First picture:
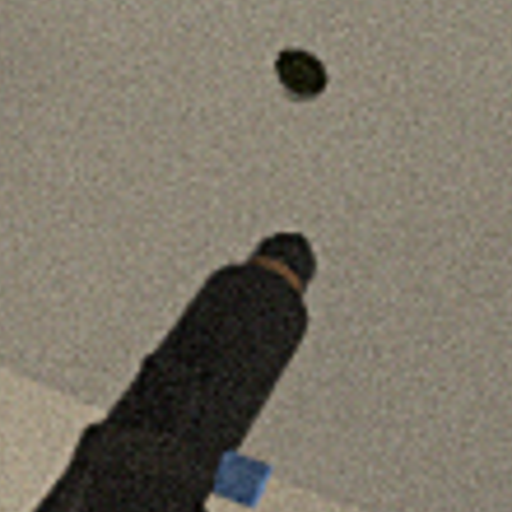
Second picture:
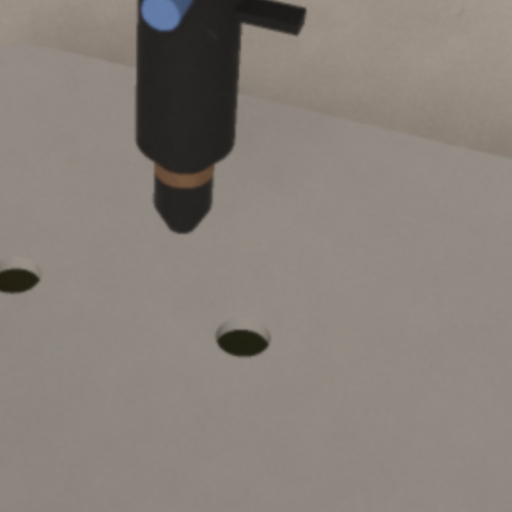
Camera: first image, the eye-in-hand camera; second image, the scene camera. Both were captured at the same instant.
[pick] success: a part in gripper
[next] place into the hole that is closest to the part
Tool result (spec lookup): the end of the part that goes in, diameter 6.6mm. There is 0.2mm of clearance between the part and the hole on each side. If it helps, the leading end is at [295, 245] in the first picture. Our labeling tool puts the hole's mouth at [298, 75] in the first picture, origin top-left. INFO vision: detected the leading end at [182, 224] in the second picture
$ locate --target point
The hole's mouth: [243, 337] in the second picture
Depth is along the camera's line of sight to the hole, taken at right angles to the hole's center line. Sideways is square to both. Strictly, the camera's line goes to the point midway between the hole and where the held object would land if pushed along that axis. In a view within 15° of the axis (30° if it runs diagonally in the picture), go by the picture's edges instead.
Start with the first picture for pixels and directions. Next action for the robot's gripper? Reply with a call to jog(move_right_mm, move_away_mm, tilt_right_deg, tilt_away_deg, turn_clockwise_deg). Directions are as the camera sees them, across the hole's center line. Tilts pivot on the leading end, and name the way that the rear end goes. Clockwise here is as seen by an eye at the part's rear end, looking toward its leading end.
jog(-10.2, -2.7, 0, 0, 0)
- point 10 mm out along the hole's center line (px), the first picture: [270, 112]
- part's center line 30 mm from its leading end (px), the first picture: [184, 416]
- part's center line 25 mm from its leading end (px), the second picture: [188, 45]
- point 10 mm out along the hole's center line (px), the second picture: [247, 279]
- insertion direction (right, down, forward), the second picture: [-0.07, 0.80, 0.60]
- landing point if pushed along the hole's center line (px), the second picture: [176, 373]
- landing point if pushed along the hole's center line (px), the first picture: [360, 140]
